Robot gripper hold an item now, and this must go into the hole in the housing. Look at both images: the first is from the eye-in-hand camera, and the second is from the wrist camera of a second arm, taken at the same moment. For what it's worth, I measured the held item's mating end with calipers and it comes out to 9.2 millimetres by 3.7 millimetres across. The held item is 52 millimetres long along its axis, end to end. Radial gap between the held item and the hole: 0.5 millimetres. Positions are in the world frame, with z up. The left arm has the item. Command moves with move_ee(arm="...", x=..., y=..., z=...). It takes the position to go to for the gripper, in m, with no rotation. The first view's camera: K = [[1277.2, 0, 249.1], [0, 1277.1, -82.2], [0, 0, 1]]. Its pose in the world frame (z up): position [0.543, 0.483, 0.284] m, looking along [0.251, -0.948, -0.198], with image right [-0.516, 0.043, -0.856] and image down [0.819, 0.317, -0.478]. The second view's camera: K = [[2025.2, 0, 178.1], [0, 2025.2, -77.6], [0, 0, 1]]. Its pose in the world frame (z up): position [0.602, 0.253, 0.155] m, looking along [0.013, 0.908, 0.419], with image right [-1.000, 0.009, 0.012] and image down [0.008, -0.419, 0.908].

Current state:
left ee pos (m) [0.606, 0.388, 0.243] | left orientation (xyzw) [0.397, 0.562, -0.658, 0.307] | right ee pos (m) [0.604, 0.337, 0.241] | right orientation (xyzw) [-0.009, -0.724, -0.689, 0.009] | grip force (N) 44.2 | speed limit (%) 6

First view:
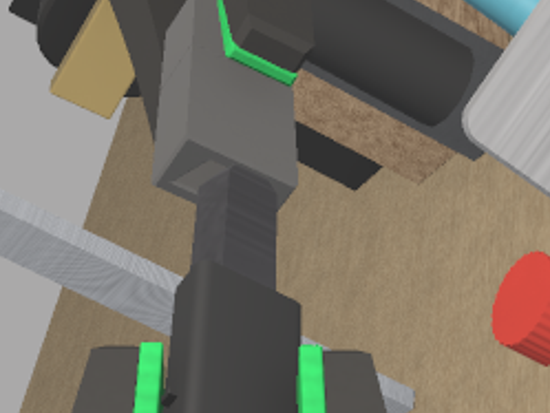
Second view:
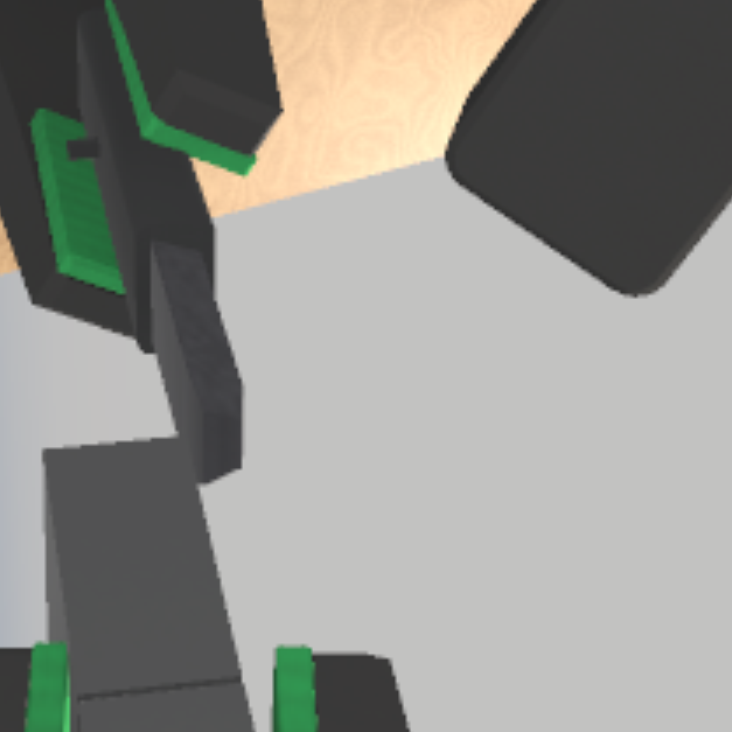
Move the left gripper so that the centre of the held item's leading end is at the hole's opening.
move_ee(arm="left", x=0.613, y=0.378, z=0.241)
